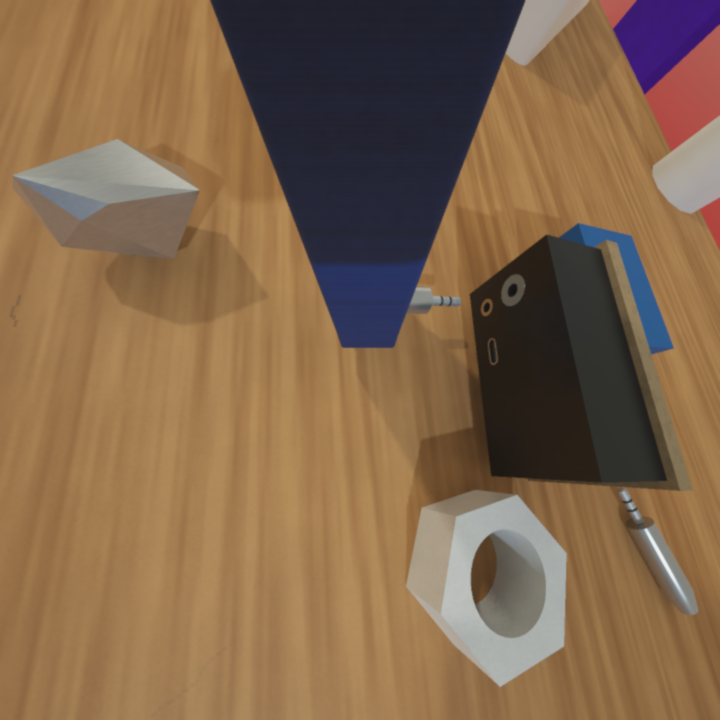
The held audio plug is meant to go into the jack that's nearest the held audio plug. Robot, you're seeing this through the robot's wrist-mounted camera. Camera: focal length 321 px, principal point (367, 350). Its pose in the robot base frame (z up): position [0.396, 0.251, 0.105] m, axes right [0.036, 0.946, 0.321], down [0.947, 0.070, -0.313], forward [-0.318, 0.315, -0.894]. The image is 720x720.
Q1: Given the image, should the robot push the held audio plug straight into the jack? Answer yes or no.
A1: No. Tilt the held audio plug's tail end 6.2° toward the top of the picture and 4.0° further from the camera, pivoting on its tip. Then slide it straight in.
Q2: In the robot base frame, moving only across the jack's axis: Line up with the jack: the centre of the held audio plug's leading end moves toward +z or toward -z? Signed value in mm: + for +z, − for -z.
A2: -0.5
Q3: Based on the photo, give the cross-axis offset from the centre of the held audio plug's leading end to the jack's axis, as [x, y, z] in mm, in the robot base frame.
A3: [0.0, 0.0, -0.5]
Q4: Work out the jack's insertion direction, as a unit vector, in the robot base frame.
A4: [0.04, 1.00, 0.00]
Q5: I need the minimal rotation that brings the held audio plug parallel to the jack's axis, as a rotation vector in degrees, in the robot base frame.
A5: [0, 0, -7]
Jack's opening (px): (486, 307)
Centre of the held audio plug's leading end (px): (459, 301)
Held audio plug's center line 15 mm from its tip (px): (422, 300)
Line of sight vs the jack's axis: 53.5°
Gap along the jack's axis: 12.4 mm
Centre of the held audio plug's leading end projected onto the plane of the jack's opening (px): (487, 306)
